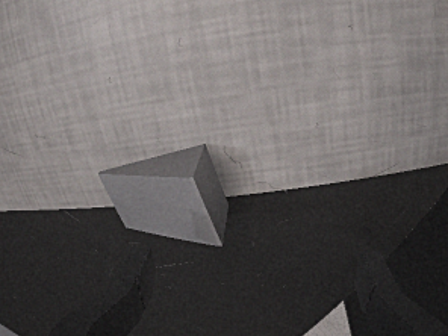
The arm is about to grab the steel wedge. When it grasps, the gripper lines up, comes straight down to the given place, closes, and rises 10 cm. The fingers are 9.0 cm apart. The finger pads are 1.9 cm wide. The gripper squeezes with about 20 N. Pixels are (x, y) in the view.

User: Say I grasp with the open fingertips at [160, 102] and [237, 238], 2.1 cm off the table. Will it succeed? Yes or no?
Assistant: Yes
